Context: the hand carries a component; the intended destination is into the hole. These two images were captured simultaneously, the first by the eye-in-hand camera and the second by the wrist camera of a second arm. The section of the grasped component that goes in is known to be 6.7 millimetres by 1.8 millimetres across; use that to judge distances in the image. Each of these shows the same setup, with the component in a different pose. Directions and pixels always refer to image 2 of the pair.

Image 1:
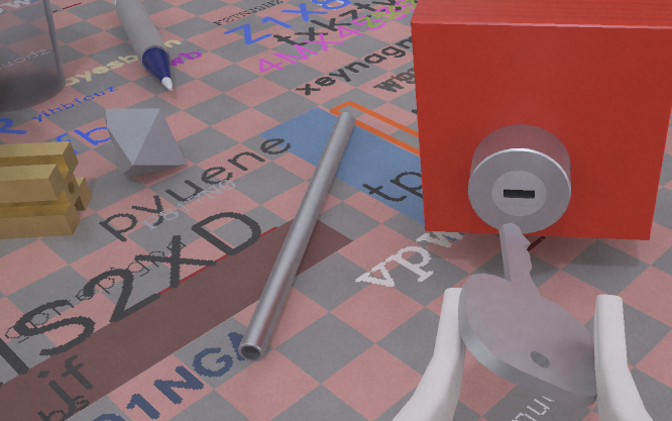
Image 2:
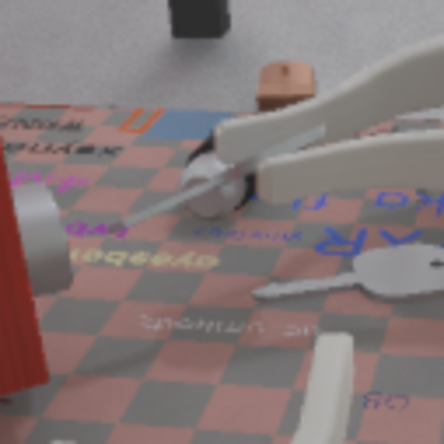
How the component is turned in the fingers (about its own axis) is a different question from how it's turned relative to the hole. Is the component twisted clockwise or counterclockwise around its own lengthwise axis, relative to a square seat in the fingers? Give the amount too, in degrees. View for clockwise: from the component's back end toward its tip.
29 degrees clockwise
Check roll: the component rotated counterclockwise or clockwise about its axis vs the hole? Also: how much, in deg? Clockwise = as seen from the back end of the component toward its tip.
30 degrees clockwise
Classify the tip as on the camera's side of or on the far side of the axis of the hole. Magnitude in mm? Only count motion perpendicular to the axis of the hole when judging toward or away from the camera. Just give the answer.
0.1 mm to the camera's side
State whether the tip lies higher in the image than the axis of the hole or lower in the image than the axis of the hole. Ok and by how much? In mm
1.6 mm lower
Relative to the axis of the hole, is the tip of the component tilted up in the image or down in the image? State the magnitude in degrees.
12 degrees down
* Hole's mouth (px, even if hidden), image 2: (56, 235)
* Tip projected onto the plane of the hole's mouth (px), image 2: (58, 242)

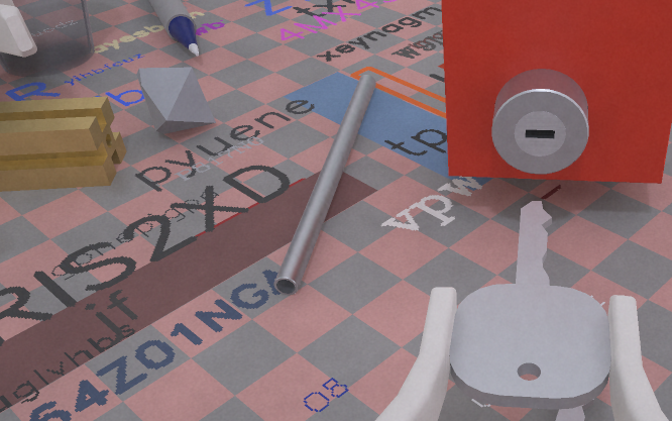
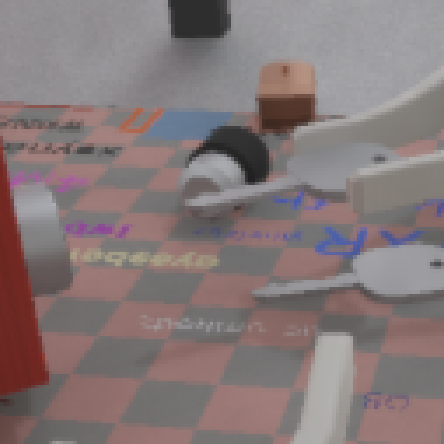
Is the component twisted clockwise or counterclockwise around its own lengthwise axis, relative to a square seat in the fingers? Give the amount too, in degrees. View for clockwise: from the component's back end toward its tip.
0 degrees
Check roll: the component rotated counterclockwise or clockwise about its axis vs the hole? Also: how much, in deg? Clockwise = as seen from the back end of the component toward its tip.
0 degrees
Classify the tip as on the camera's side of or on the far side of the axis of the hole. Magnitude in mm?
0.0 mm
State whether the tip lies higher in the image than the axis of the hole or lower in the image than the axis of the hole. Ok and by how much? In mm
0.0 mm
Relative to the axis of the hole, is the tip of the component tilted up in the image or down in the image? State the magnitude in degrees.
0 degrees
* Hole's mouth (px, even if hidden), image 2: (56, 235)
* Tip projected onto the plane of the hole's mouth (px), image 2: (56, 235)

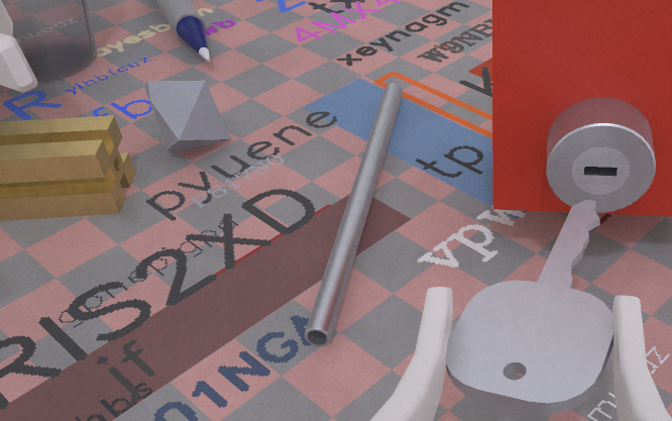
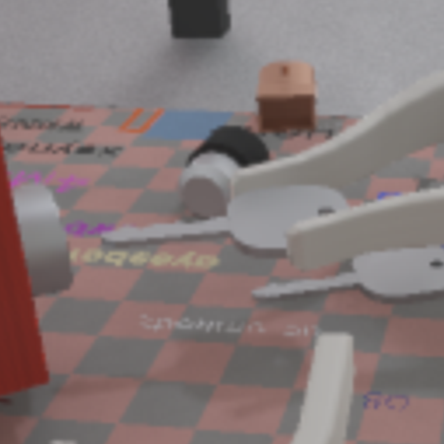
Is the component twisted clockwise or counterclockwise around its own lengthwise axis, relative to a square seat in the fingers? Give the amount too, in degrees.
5 degrees counterclockwise
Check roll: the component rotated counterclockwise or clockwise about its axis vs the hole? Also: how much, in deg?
5 degrees counterclockwise
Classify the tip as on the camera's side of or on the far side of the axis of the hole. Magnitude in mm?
1.0 mm to the camera's side
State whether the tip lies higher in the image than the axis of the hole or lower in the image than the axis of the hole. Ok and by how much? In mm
2.8 mm lower
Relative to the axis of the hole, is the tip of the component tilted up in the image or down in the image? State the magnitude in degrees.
7 degrees up
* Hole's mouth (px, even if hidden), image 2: (56, 235)
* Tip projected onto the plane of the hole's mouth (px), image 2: (60, 248)

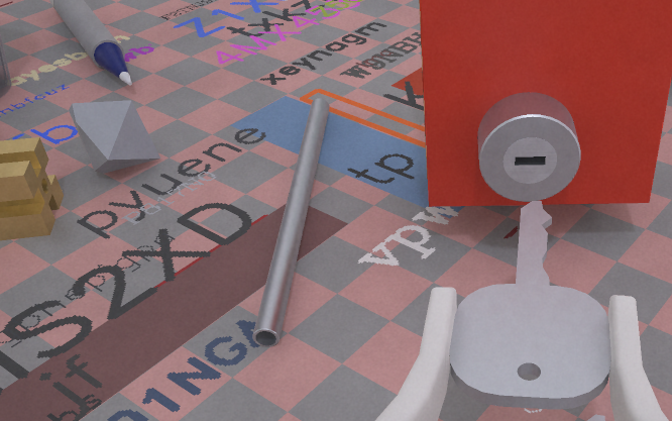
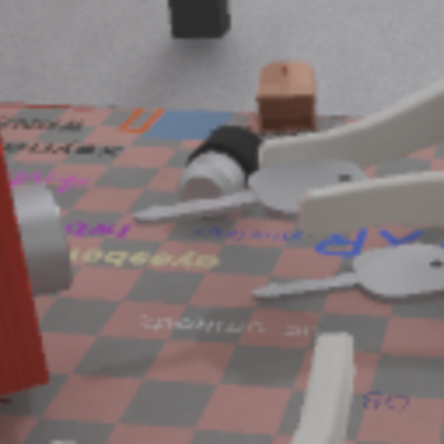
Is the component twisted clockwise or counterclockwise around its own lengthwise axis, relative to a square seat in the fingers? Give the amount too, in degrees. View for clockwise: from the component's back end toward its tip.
0 degrees
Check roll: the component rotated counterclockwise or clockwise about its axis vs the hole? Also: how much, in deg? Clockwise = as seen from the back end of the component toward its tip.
1 degree counterclockwise
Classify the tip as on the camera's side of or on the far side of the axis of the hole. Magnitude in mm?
0.0 mm
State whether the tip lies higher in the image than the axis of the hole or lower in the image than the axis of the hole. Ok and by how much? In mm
0.1 mm lower
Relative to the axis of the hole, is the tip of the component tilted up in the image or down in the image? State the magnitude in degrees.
3 degrees up
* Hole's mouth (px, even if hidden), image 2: (56, 235)
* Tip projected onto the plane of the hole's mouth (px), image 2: (56, 236)

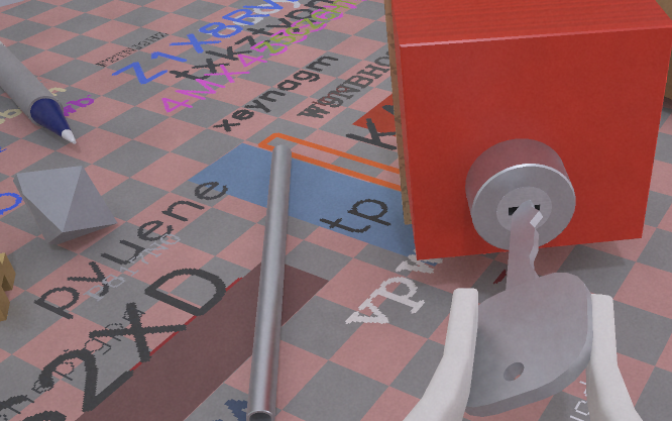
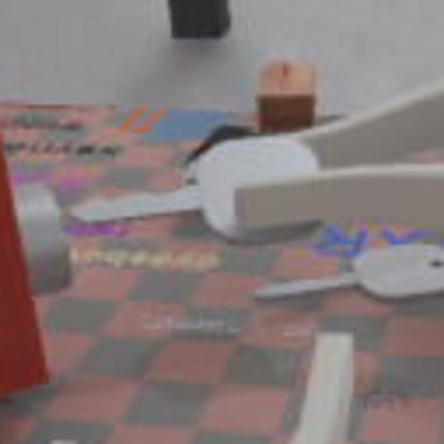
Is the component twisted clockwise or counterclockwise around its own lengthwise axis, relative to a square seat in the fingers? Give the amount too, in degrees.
31 degrees counterclockwise
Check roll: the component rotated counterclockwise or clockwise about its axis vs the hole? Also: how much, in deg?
31 degrees counterclockwise
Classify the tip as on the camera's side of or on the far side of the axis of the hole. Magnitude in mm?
1.9 mm to the camera's side
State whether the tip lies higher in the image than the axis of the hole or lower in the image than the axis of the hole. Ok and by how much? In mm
4.0 mm higher
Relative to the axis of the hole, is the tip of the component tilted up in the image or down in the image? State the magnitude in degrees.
5 degrees up
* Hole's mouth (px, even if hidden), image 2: (56, 235)
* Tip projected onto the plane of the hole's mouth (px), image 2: (52, 217)
